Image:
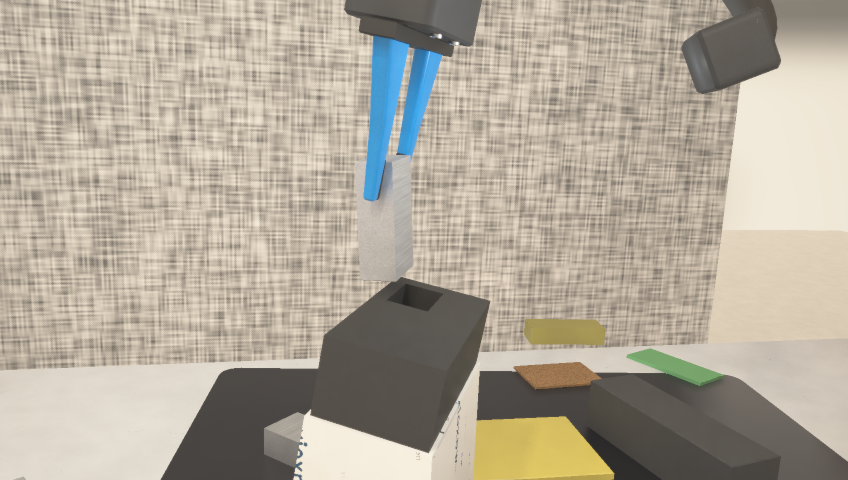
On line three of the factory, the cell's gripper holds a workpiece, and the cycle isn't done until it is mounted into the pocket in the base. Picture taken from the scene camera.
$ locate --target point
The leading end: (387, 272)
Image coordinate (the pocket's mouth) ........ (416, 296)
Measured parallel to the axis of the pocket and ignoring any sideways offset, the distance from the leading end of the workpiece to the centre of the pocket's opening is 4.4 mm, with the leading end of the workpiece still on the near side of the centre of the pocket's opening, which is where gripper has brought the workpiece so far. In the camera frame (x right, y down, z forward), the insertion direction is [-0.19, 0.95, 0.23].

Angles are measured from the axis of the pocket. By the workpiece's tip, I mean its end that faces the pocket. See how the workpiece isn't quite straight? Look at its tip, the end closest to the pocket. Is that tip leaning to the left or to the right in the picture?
Right

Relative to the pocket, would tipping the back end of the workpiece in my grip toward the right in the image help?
Yes

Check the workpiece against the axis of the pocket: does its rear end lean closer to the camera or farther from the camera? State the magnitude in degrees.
0.4° farther

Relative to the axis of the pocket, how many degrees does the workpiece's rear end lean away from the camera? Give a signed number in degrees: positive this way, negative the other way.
0.4

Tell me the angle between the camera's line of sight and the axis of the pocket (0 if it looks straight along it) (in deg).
72.0

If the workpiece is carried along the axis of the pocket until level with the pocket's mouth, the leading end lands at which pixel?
(385, 281)

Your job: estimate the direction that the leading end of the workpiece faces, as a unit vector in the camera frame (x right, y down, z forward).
[0.02, 0.97, 0.22]

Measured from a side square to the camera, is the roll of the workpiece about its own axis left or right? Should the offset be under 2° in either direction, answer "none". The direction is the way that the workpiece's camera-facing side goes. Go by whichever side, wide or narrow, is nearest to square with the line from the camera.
Left

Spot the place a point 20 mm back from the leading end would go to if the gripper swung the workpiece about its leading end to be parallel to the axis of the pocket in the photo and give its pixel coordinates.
(395, 230)

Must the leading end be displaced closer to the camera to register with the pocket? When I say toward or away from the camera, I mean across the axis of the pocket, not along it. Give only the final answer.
Yes

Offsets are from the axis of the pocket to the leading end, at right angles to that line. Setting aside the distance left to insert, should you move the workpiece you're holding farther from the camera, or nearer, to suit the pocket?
Nearer

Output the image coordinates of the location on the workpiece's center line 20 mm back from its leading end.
(386, 229)

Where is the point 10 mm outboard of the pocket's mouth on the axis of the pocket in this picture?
(420, 275)

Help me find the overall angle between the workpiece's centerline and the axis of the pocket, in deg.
12.4
